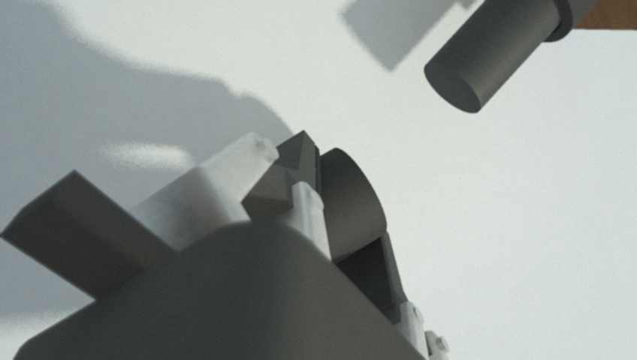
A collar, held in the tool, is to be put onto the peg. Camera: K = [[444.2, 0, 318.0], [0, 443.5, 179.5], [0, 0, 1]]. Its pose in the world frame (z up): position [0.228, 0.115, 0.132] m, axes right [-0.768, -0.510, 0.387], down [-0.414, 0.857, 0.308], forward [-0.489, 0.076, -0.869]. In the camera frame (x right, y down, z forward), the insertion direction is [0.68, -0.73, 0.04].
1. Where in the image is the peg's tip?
(451, 88)

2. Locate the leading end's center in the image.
(358, 190)

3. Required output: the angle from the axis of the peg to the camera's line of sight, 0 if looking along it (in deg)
68°

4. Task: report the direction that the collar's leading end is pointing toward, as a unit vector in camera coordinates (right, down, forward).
[0.85, -0.49, 0.19]

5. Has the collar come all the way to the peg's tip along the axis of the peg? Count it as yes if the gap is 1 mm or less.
no

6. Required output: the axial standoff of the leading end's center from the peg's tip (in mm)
40.9 mm

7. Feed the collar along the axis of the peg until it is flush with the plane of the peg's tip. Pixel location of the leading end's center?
(451, 89)

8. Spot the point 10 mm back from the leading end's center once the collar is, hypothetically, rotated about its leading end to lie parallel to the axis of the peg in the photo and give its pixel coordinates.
(335, 215)

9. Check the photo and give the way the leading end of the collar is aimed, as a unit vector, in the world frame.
[-0.55, -0.84, 0.01]

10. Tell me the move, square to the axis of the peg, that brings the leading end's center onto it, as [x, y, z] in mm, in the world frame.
[0.0, 0.0, -0.3]

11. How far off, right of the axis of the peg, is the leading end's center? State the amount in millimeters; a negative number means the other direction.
0.2

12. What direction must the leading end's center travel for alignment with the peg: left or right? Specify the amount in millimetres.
left, 0.2 mm

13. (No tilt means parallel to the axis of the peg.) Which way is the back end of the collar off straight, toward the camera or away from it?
Toward the camera, by 11°.

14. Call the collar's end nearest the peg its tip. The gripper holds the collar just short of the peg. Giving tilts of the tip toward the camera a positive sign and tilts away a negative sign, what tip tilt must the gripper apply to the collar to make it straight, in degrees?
+11°

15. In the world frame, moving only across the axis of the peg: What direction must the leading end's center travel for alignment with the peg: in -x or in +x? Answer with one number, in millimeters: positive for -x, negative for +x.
0.0

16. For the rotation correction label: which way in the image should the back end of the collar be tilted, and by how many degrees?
Right, 16°

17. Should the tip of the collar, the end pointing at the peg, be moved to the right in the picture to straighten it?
No

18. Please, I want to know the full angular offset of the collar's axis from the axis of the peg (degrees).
19°
